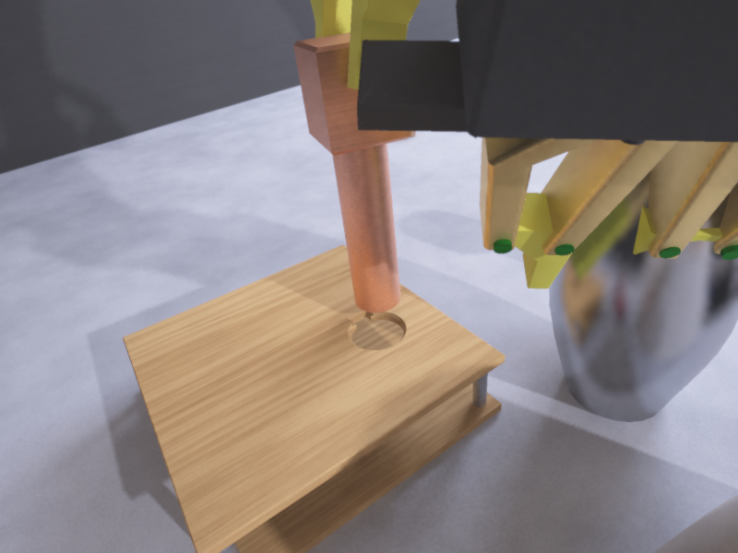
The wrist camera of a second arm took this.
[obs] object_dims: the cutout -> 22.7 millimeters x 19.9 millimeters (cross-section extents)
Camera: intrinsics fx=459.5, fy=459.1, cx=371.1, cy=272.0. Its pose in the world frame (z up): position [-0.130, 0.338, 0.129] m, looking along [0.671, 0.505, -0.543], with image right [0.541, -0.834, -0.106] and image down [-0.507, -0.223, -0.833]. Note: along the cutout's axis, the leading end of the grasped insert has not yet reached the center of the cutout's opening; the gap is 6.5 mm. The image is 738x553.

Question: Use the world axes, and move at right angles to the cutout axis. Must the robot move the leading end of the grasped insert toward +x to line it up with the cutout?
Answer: no

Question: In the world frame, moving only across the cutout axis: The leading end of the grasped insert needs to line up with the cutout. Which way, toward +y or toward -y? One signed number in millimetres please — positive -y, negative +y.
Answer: 4.3

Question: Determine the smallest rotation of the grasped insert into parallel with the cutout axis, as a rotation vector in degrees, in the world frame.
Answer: [0, 0, 0]

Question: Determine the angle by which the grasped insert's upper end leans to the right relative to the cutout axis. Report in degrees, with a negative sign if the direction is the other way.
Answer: 0

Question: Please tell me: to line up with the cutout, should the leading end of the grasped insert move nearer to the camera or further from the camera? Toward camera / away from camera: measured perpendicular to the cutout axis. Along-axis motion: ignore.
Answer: nearer

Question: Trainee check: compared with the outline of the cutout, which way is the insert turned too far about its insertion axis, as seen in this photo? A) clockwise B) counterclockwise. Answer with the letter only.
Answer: A

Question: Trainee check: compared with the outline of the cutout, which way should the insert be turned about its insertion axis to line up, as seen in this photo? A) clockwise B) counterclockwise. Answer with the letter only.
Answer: B

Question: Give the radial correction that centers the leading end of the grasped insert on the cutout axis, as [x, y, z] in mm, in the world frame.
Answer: [-8.8, -4.3, 0.0]

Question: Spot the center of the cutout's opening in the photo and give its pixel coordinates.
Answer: (377,330)

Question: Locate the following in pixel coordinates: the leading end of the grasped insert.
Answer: (378,299)

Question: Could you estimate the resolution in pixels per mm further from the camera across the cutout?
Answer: 1.8

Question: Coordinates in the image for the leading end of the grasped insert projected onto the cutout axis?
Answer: (375,316)

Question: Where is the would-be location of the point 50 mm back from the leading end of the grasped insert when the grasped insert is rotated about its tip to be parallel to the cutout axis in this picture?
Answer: (362,175)

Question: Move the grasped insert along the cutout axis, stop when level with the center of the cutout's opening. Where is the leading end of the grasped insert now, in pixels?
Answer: (379,313)
